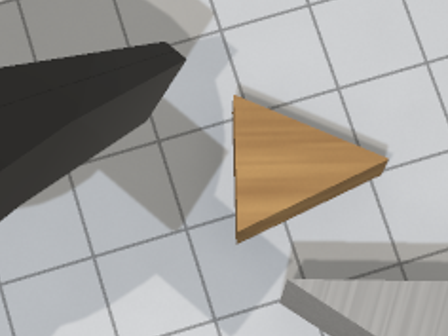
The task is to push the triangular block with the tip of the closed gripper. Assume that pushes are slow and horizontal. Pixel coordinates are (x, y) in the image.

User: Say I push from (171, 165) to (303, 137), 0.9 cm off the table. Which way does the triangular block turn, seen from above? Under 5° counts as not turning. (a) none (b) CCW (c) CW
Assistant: c
